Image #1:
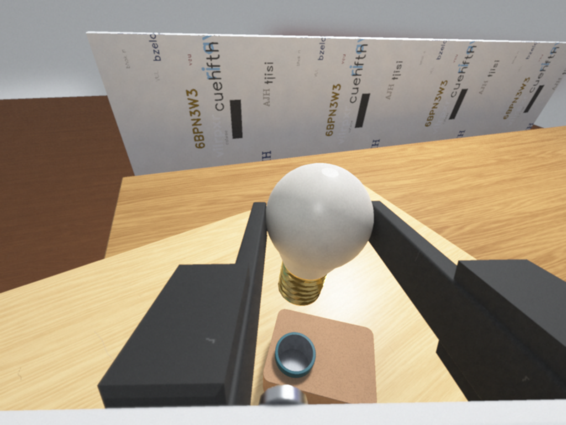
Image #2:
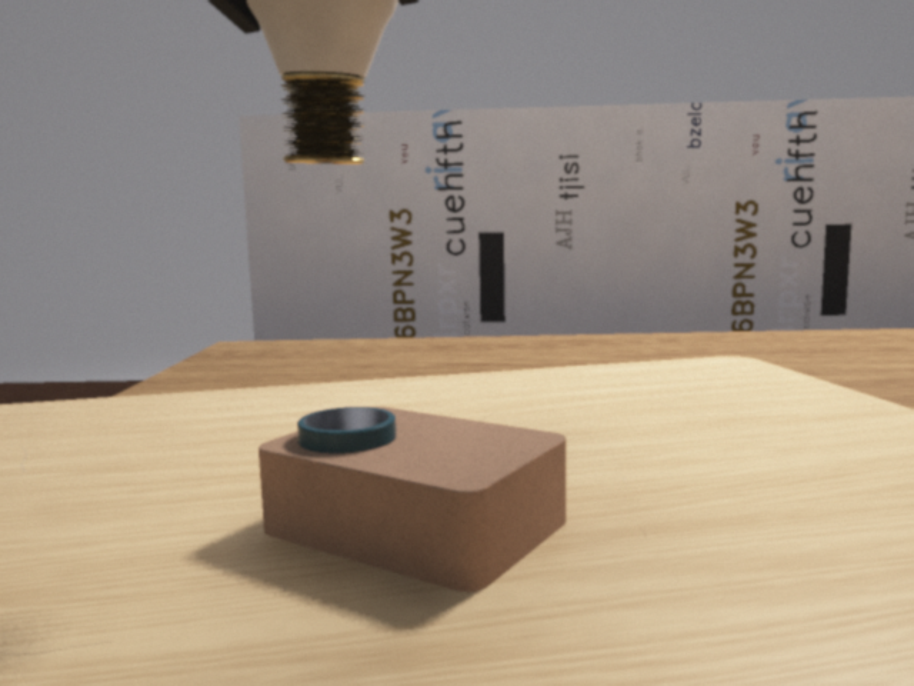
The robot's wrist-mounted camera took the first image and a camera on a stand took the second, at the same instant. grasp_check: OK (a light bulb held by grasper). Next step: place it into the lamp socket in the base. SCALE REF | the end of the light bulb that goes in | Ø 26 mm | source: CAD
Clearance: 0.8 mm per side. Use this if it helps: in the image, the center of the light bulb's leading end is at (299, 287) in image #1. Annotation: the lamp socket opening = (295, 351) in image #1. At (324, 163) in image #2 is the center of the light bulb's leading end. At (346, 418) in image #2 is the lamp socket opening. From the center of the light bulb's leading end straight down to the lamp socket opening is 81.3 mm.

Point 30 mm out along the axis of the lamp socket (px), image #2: (342, 327)
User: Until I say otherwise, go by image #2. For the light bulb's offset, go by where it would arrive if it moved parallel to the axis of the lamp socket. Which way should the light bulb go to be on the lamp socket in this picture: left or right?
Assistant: right
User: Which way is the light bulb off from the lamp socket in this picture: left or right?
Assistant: left
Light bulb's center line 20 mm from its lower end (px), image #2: (323, 96)
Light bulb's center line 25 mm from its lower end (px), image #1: (306, 260)
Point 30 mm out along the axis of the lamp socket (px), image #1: (298, 332)
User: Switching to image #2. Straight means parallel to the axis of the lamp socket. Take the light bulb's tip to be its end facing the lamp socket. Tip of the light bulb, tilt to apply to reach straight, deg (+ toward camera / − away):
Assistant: 4°
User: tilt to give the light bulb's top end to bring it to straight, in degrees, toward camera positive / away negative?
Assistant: -4°
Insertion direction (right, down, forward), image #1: [-0.05, 0.78, 0.62]
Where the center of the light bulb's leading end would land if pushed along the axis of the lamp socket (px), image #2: (337, 416)
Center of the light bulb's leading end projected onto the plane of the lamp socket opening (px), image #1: (290, 350)
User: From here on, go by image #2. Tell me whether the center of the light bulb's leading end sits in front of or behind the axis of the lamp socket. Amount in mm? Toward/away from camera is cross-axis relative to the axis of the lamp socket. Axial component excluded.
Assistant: Behind, 2.9 mm
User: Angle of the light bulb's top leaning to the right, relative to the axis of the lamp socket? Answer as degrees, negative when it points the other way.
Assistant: +2
